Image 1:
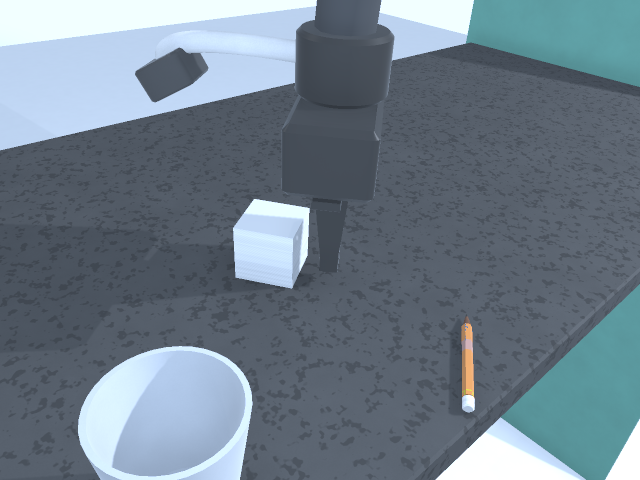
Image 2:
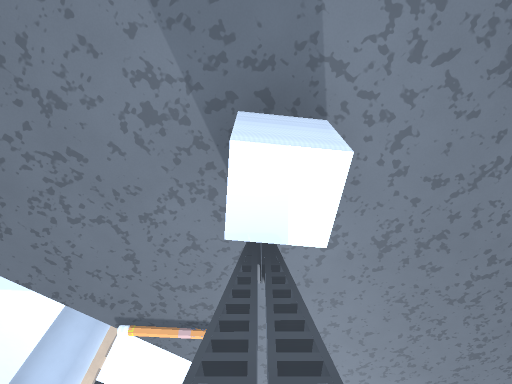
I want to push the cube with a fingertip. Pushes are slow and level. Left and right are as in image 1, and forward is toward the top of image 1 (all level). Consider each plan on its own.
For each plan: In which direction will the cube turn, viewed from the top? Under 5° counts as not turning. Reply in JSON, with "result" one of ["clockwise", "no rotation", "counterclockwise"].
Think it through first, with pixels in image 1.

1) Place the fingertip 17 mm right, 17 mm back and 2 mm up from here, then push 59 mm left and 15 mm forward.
Center of mass: (272, 242)
Path: (351, 277) to (278, 263)
Looking along the push, its line passes 16 mm left of the center of mass.
Pushing on the left turns it clockwise.
Answer: {"result": "clockwise"}

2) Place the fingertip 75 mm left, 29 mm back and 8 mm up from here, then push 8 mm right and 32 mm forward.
Center of mass: (272, 242)
Path: (231, 276) to (247, 252)
Looking along the push, its line passes 16 mm left of the center of mass.
Pushing on the left turns it clockwise.
Answer: {"result": "clockwise"}
